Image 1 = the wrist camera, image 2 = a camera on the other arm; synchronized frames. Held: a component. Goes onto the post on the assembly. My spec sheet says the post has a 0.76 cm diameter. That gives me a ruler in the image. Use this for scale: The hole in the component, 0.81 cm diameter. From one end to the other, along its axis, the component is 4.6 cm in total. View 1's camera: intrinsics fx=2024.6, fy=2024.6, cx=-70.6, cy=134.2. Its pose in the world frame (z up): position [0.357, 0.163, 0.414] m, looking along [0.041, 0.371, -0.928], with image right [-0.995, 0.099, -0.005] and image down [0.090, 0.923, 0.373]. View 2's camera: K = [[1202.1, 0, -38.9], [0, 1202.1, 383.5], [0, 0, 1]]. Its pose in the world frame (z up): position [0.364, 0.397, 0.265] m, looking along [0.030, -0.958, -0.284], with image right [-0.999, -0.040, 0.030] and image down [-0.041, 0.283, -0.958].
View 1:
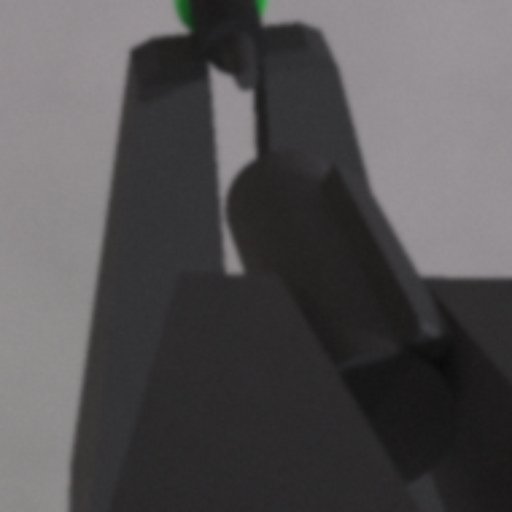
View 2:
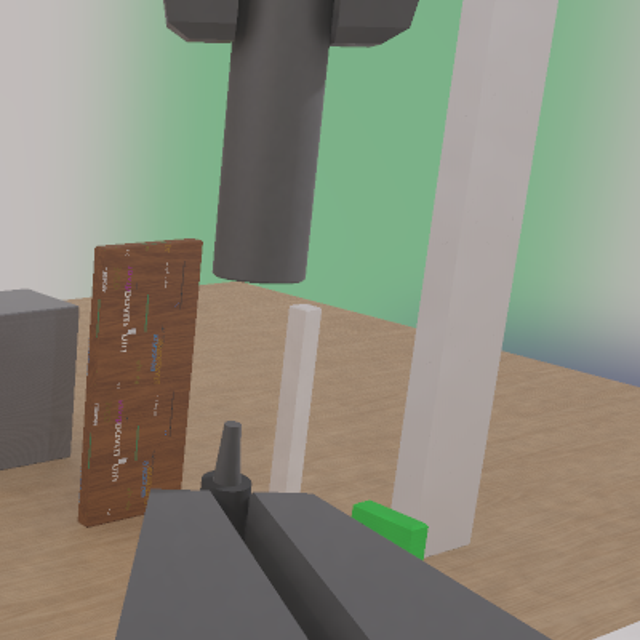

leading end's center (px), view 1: x=283, y=205
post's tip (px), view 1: x=246, y=81
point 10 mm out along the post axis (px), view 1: x=260, y=124
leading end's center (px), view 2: x=258, y=277
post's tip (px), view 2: x=232, y=424
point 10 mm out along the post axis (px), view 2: x=240, y=355
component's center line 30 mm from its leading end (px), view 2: x=281, y=32
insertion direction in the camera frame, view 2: [-0.02, 0.93, 0.37]
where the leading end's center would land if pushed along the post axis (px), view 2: x=240, y=432
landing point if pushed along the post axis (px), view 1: x=253, y=105
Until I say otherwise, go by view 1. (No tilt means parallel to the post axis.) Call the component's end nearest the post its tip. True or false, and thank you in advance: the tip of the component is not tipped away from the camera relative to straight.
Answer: False
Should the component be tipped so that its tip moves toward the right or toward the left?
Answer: Its tip should move toward the right.
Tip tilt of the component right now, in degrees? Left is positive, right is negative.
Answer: +3°
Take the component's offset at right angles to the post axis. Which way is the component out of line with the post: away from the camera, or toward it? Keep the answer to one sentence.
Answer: It is out of line away from the camera.
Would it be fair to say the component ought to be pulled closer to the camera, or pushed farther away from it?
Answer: pulled
